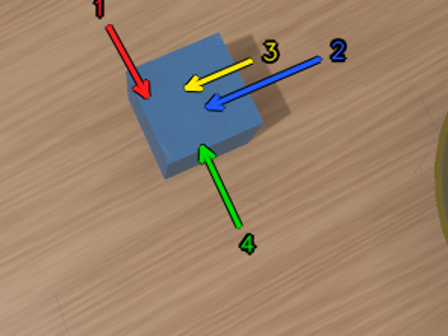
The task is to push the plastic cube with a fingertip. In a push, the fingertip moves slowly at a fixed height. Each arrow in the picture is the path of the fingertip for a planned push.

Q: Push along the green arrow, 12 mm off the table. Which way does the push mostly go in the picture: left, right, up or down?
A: up

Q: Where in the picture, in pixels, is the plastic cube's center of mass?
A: (190, 109)

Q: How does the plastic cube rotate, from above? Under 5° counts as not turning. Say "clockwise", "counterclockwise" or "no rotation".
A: no rotation
